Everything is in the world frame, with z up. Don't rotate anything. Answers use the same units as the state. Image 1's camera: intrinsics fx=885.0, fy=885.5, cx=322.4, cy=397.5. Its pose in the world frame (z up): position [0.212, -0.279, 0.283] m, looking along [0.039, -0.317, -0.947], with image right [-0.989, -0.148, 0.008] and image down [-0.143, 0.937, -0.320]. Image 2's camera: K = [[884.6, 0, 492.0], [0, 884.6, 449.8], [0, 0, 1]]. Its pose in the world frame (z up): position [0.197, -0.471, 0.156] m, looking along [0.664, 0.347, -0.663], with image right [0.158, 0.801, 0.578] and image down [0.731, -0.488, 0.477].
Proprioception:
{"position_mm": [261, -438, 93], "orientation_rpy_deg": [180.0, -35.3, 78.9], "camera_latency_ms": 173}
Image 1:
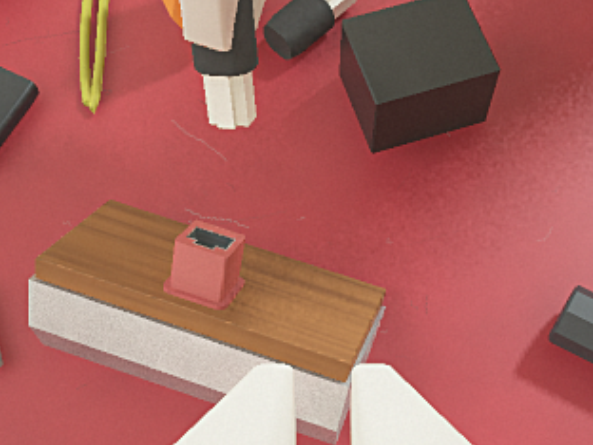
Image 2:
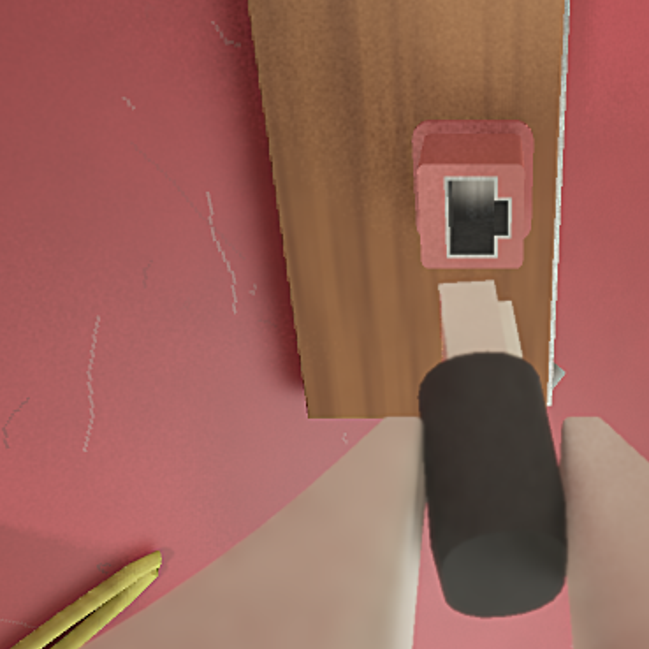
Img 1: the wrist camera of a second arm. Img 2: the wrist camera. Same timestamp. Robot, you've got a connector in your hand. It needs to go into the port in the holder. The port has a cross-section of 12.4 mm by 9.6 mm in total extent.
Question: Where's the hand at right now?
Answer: [261, -438, 93]

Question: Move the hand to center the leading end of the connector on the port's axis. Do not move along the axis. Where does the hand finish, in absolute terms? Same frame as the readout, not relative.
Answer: [263, -438, 93]
